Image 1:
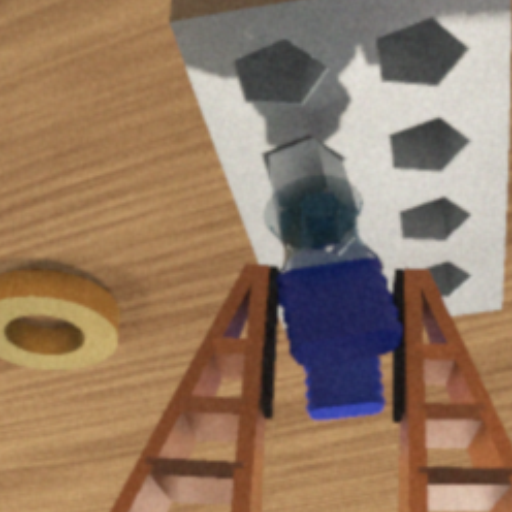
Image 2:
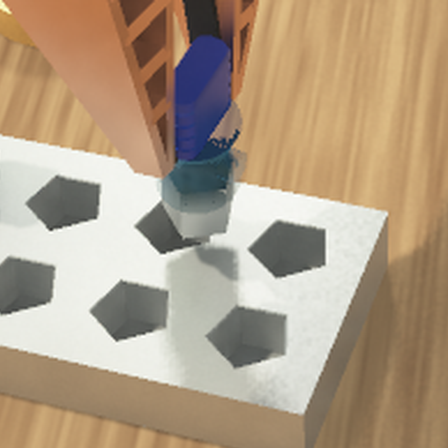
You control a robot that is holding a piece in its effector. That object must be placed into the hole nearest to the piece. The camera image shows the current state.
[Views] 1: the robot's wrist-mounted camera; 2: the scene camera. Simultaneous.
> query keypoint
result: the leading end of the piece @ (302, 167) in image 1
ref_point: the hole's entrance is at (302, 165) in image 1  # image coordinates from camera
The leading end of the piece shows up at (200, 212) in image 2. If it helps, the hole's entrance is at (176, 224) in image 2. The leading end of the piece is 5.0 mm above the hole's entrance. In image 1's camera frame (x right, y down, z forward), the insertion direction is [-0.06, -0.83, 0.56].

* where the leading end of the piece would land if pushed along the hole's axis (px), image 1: (301, 144)
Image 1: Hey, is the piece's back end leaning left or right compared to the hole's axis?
right
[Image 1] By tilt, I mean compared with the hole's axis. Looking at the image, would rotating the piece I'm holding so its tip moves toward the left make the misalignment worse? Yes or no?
Yes
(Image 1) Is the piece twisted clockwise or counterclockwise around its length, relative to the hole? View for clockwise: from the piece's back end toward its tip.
clockwise
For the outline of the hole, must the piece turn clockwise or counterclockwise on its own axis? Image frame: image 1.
counterclockwise
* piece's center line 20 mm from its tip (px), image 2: (197, 136)
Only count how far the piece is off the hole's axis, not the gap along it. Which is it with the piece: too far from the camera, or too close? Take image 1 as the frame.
Too close to the camera, 5 mm.
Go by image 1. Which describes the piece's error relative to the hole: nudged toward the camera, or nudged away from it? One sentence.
It's nudged toward the camera.
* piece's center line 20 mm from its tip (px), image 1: (325, 260)
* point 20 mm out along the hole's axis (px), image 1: (309, 265)
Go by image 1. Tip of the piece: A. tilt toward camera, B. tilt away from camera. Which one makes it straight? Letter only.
A
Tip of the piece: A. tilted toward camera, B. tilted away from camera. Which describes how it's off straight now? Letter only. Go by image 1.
B
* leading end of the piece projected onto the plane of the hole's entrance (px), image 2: (202, 233)
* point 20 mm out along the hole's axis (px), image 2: (163, 136)
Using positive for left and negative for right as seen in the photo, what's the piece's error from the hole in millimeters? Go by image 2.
-4 mm
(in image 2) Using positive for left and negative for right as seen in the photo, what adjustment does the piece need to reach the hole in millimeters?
+4 mm
